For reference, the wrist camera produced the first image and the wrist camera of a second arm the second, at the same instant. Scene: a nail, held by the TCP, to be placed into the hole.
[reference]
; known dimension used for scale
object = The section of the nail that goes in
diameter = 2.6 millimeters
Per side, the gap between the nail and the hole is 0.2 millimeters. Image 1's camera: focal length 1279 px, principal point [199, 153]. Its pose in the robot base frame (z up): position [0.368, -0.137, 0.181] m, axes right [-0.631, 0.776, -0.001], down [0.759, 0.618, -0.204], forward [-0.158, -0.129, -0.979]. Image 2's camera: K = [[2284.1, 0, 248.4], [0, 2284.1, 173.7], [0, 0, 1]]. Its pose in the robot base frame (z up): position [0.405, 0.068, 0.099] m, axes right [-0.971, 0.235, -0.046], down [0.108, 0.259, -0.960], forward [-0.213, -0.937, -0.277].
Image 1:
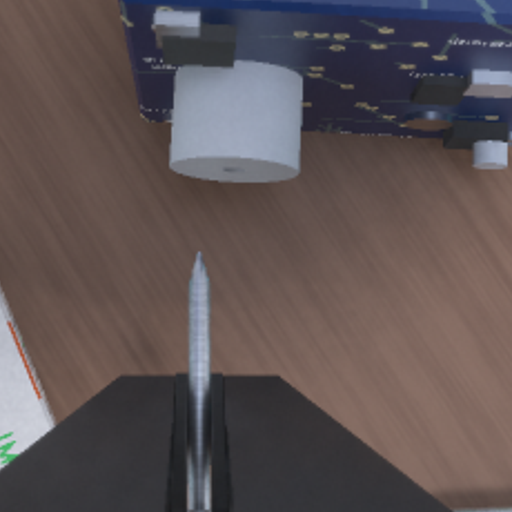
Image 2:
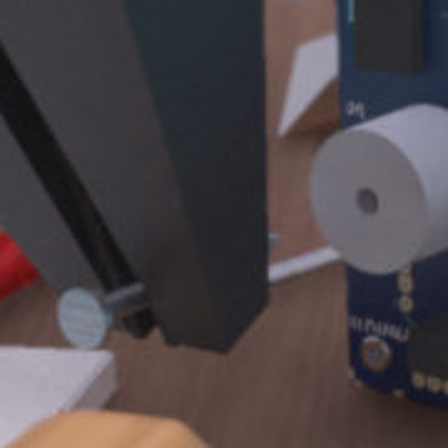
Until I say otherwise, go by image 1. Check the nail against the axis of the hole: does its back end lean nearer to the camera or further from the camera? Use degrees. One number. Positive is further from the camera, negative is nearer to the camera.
-1
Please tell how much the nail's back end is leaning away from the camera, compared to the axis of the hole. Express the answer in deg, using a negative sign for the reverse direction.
-1
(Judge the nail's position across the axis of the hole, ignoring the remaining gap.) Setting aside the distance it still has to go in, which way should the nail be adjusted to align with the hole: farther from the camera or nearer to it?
Nearer
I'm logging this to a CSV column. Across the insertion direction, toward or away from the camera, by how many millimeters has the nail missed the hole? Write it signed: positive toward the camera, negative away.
-1.8
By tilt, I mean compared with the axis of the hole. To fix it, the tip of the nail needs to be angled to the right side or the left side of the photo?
It needs to be angled to the right side.
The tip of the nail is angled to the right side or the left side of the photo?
It is angled to the left side.
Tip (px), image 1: [199, 251]
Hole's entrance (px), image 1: [234, 170]
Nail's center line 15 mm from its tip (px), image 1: [199, 377]
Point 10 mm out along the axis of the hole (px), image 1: [229, 252]
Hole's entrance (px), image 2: [367, 201]
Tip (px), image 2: [281, 236]
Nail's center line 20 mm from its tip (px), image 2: [157, 287]
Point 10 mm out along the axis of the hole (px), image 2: [306, 226]
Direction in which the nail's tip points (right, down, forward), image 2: [0.61, -0.23, 0.76]
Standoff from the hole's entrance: 9.9 mm
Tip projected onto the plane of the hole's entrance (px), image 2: [340, 212]
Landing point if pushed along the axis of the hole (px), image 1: [204, 171]
